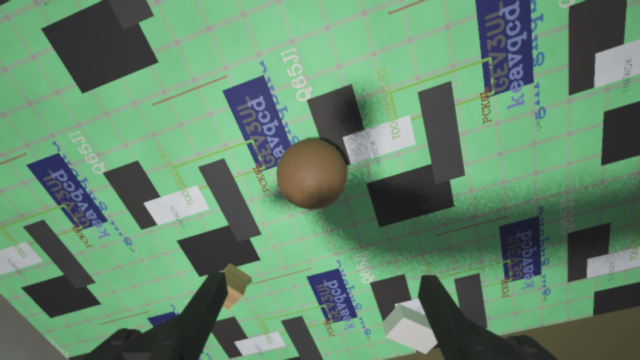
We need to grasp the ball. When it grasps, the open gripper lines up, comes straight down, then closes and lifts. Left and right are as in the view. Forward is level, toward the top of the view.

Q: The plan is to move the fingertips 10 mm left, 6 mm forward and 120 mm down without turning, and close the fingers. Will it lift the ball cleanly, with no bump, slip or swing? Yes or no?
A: No

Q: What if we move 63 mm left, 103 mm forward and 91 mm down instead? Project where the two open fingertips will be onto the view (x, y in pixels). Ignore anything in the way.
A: (153, 38) and (287, 39)

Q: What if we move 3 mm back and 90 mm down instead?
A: (269, 197) and (377, 198)

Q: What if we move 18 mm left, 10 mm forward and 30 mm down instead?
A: (209, 225) and (367, 227)

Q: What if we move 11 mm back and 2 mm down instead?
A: (232, 299) and (413, 302)

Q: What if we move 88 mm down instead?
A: (268, 195) and (378, 196)

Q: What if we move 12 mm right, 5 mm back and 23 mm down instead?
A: (268, 258) and (426, 260)

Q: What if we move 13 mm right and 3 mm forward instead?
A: (256, 277) and (451, 280)

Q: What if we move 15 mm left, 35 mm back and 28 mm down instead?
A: (226, 294) and (368, 297)
